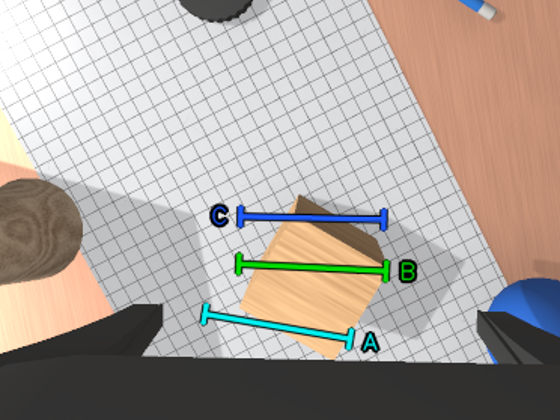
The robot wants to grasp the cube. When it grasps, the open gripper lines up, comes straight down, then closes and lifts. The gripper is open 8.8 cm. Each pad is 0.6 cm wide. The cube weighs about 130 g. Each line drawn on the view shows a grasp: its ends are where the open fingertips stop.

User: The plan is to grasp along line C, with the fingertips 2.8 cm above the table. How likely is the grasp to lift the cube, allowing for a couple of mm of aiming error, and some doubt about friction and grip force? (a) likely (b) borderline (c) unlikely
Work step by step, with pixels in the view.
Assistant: Open fingertips: [240, 216] and [383, 219]
Way in: clear.
The fingers overlap it by 3.3 cm from their tips.
They meet a corner or a slope.
That's too steep for friction to hold.
Answer: c
